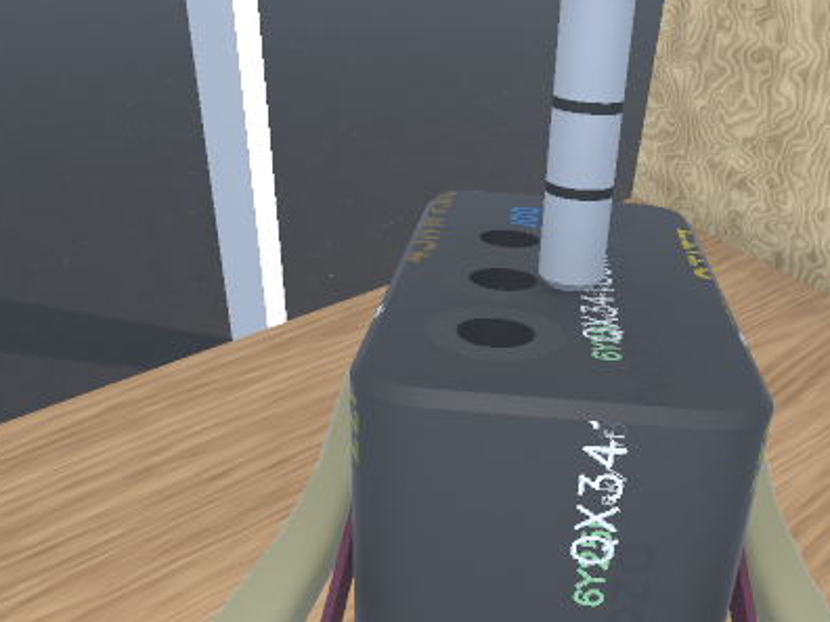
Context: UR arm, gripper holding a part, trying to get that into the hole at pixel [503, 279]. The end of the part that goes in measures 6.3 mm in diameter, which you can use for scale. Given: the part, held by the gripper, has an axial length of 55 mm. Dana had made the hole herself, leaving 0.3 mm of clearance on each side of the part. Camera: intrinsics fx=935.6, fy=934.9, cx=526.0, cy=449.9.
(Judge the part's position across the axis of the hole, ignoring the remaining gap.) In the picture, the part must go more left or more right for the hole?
More left
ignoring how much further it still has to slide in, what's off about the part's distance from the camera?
it's too close
